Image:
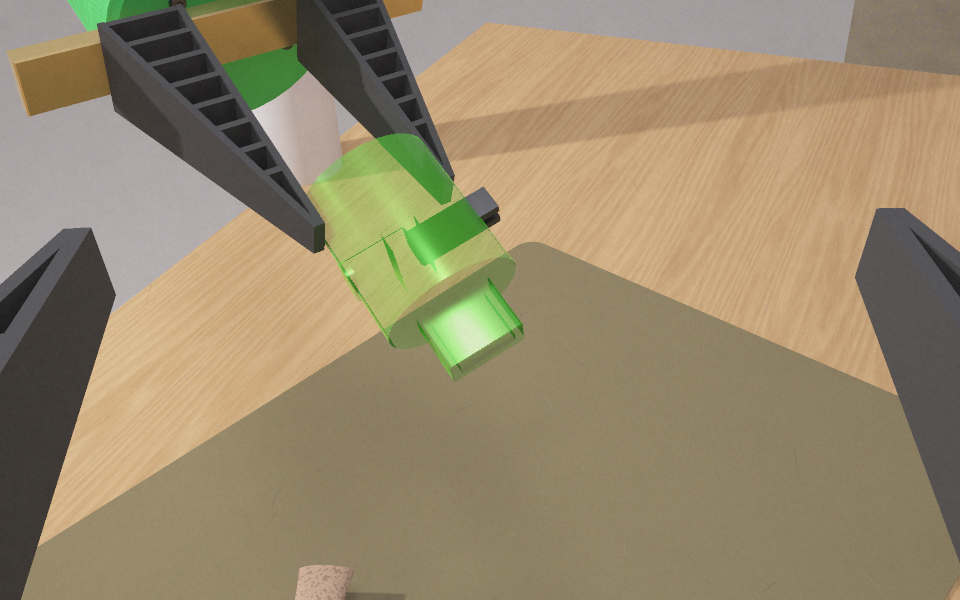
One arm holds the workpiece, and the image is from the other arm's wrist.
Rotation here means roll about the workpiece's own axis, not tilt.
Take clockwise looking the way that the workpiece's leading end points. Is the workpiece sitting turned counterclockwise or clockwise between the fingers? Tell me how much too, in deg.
clockwise, 18 degrees
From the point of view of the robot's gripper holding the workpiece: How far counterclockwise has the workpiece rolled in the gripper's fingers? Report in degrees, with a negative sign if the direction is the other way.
-18
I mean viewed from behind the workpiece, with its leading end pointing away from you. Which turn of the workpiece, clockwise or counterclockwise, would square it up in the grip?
counterclockwise
